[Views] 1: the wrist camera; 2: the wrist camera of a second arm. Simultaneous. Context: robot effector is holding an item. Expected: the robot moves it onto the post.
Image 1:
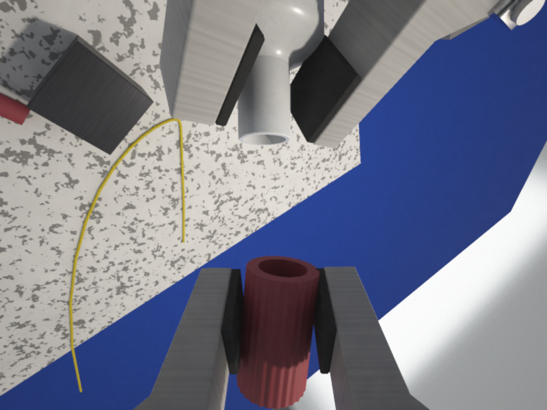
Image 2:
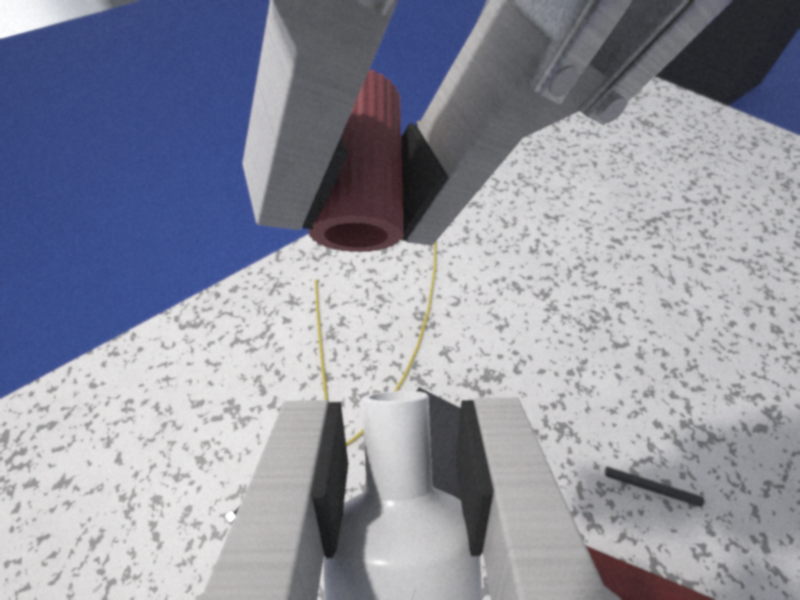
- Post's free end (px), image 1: (264, 140)
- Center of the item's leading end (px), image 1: (282, 267)
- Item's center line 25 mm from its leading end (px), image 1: (273, 361)
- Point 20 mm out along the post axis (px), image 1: (265, 229)
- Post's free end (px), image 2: (395, 395)
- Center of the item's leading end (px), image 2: (356, 236)
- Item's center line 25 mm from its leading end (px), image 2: (357, 121)
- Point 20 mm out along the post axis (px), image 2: (391, 284)
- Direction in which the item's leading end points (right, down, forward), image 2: [0.02, 0.97, -0.23]
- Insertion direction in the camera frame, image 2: [0.04, 1.00, -0.08]
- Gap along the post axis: 29.9 mm
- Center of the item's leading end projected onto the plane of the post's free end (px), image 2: (361, 395)
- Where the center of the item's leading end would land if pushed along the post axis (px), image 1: (281, 144)

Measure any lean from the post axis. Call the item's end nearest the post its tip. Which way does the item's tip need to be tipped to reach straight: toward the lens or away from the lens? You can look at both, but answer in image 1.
Away from the lens, by 6.6°.

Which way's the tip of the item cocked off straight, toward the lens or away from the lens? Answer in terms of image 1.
Toward

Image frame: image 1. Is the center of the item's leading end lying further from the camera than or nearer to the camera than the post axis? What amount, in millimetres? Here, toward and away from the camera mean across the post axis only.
Further, 5.4 mm

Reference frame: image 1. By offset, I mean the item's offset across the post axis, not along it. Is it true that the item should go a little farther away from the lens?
No

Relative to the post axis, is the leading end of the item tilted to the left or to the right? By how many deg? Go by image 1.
Right, 6.2°

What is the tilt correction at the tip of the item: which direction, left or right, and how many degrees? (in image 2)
Right, 1.9°

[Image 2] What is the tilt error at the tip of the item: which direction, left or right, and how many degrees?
Left, 1.9°

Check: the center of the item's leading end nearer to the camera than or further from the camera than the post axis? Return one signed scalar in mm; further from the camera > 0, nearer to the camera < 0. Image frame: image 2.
2.6

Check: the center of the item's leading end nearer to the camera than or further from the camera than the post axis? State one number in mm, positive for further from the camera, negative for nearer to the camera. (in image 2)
2.6

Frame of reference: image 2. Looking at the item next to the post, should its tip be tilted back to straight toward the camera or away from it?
Its tip should be tilted back away from the camera.
